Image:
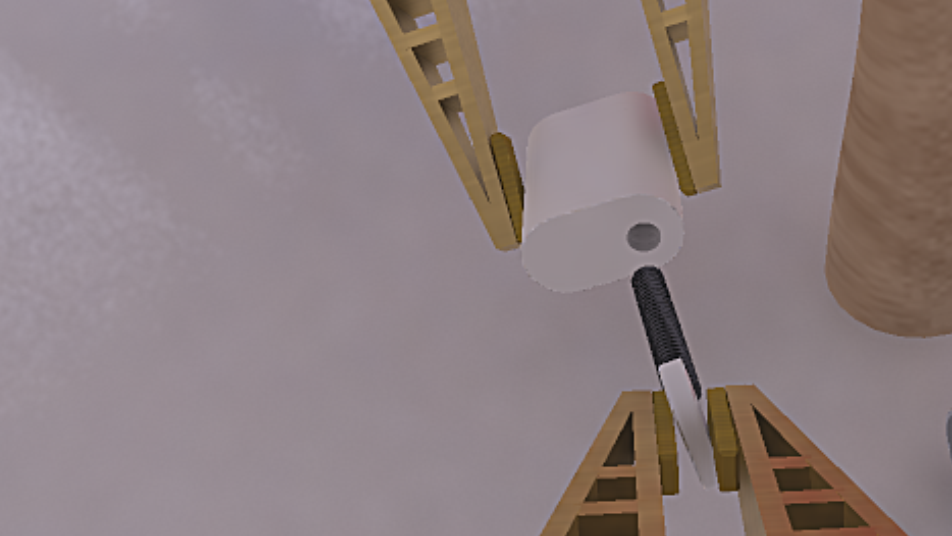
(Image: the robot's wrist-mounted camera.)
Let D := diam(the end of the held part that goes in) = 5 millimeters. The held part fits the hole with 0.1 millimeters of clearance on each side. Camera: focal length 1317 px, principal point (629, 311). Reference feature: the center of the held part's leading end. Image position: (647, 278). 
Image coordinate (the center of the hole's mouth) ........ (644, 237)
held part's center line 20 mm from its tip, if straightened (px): (653, 363)
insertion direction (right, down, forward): [-0.03, -0.59, 0.81]
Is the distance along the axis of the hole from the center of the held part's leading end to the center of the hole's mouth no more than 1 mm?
no
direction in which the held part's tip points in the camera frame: [-0.16, -0.57, 0.81]
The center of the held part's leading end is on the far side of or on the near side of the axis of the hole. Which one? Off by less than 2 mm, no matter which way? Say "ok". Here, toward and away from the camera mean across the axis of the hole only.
ok
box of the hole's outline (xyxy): [626, 222, 661, 251]
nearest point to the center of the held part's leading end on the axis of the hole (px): (647, 278)
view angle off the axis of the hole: 33°
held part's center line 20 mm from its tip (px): (672, 360)
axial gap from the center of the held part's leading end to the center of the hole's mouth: 11 mm
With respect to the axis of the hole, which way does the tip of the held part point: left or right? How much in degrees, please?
left, 7°
